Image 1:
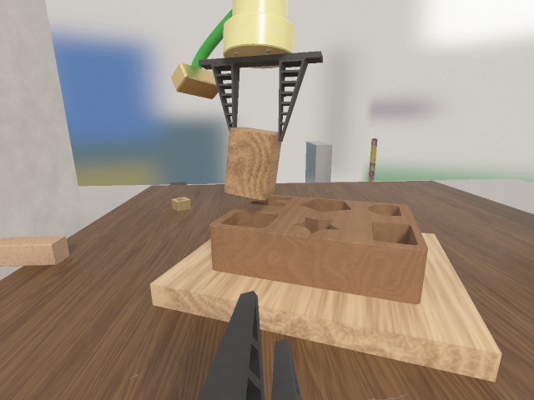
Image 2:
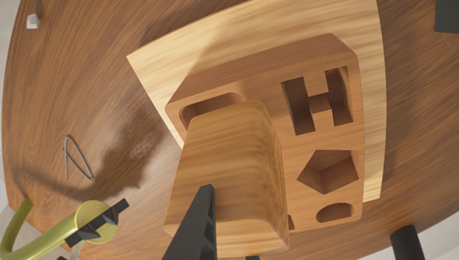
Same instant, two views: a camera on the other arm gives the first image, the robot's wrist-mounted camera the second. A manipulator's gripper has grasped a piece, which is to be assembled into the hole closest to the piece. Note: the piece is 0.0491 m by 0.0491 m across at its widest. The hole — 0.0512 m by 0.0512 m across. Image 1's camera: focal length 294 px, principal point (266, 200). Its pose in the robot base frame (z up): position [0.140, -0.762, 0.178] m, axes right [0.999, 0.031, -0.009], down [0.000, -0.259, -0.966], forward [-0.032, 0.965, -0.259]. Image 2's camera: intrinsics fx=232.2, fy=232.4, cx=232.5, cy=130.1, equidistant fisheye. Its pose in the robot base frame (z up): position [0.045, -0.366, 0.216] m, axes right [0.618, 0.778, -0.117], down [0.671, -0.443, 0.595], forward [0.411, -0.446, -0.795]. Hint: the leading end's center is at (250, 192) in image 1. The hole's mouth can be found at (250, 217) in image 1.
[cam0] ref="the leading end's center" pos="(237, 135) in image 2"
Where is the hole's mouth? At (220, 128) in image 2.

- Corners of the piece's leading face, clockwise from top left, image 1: (222, 192), (239, 184), (275, 191), (263, 201)
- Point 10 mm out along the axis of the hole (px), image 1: (249, 209)
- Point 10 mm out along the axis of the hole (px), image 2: (218, 136)
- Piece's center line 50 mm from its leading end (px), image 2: (232, 206)
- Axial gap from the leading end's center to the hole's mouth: 25 mm
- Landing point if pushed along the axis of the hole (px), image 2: (240, 115)
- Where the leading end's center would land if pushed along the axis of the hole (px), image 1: (250, 212)

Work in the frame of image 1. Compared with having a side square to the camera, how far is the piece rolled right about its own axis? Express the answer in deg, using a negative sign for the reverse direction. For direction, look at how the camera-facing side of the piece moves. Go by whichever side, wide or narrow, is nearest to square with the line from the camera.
-19

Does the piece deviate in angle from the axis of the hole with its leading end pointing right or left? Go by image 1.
Left

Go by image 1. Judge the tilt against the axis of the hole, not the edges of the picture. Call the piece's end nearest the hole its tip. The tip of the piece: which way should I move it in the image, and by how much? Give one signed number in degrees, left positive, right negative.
-7°

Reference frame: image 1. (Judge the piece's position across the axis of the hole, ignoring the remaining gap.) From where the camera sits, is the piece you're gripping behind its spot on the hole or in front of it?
Behind

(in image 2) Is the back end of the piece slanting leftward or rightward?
It slants rightward.

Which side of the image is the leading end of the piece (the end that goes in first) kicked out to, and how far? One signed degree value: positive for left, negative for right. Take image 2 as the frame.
4°
